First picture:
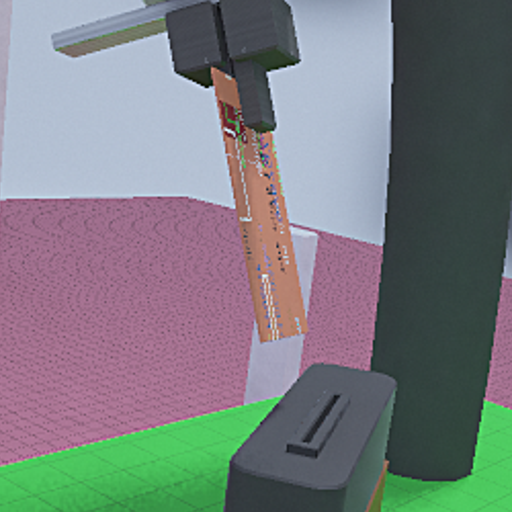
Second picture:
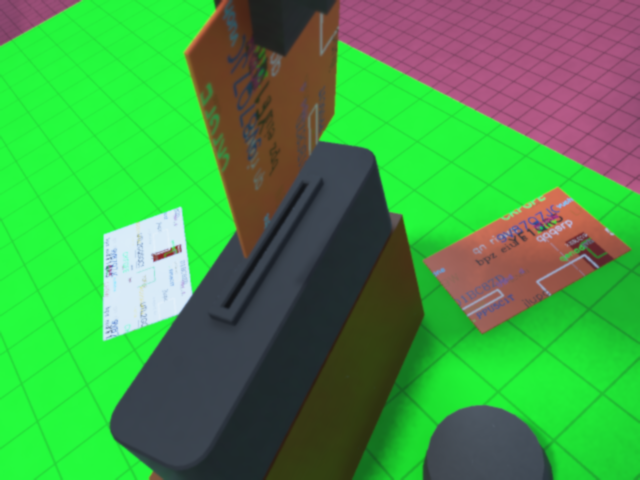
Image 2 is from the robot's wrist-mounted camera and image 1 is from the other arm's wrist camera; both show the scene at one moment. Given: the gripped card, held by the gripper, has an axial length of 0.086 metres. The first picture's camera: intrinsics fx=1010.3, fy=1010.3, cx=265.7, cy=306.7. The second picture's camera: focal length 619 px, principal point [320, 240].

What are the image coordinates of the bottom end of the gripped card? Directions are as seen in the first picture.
[286, 337]
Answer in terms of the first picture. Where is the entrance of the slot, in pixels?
[322, 415]
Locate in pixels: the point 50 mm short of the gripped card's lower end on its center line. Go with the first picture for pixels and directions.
[259, 188]
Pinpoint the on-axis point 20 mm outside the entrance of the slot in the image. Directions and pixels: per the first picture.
[331, 359]
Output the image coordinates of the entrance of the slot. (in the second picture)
[268, 240]
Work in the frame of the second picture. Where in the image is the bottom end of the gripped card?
[291, 182]
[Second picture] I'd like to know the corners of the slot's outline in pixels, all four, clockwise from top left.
[302, 181], [308, 182], [228, 307], [222, 305]
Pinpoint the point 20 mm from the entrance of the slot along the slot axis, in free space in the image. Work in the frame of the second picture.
[248, 199]
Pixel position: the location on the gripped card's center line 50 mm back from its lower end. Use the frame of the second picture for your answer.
[283, 74]
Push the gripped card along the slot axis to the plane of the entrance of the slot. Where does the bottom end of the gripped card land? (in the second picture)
[314, 238]
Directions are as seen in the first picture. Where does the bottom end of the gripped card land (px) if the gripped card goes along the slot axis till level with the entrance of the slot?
[276, 411]
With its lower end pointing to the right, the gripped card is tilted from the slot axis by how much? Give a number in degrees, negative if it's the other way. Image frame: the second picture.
-7
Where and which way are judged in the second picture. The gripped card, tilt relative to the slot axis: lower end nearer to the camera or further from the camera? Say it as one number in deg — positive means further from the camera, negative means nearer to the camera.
22
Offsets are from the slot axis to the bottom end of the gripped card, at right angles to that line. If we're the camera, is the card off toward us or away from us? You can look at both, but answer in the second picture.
toward us
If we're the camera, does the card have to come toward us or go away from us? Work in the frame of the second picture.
away from us
